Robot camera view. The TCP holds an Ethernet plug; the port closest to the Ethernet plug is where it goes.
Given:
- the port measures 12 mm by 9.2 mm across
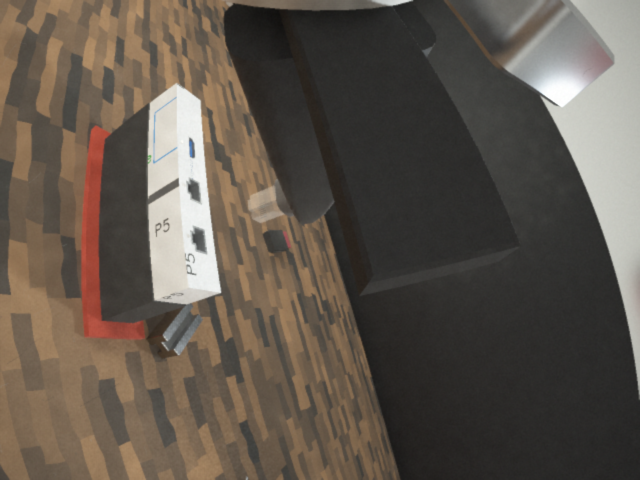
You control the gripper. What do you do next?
Tilt the Ethernet plug's back end 3 degrees toward the top of the picture and 3 degrees away from the viewer, pivoting on its tip. Shift the Ethernet plug 2.4 mm toward the bottom of the picture and 2.0 mm away from the viewer. Then push it straight in.
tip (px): (254, 209)
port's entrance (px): (200, 240)
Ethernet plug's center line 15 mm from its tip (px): (282, 198)
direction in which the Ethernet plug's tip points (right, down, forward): [-0.88, 0.29, 0.37]
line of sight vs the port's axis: 54 degrees
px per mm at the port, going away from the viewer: 1.2
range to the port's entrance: 18.1 cm
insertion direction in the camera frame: [-0.88, 0.34, 0.33]
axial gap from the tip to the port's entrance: 36.4 mm
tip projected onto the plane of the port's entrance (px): (196, 236)
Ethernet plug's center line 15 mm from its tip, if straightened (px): (282, 196)
